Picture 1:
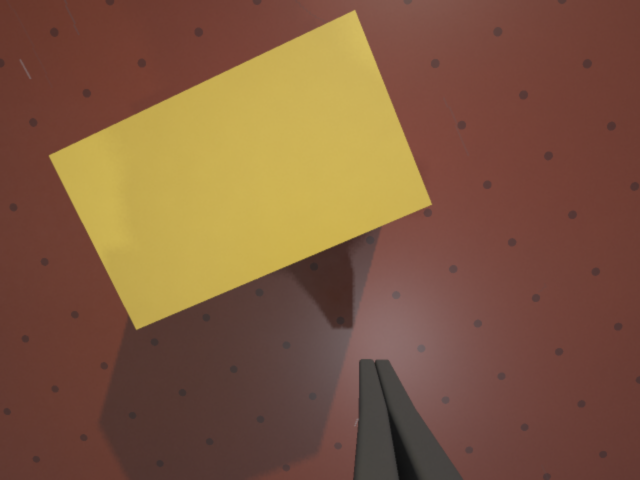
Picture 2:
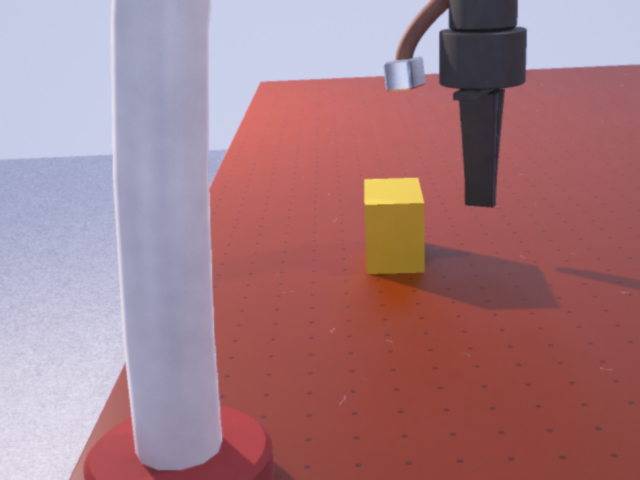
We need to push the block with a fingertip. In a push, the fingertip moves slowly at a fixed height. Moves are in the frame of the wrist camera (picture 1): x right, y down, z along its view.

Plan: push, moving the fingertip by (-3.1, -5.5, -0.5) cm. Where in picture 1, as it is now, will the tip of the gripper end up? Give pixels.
(266, 211)

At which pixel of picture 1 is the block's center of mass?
(263, 186)

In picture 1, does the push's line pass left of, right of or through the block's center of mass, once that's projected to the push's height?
Through it

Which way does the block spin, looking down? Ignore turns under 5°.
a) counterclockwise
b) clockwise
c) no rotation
c

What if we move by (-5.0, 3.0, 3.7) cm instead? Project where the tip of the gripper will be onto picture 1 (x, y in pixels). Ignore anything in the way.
(236, 427)

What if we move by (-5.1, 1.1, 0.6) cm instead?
(210, 424)
